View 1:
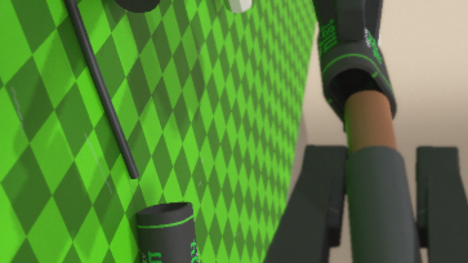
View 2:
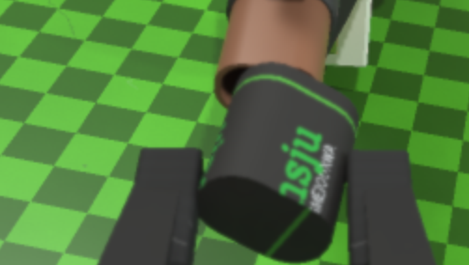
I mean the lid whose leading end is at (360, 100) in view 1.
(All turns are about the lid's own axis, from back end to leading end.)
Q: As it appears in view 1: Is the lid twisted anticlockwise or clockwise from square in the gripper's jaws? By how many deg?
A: anticlockwise, 28 degrees

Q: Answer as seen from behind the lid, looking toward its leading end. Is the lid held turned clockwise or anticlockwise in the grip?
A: clockwise

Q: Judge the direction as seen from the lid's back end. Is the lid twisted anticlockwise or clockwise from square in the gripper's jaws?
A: clockwise

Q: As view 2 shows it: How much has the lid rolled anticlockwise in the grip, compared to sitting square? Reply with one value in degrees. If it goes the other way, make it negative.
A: -28
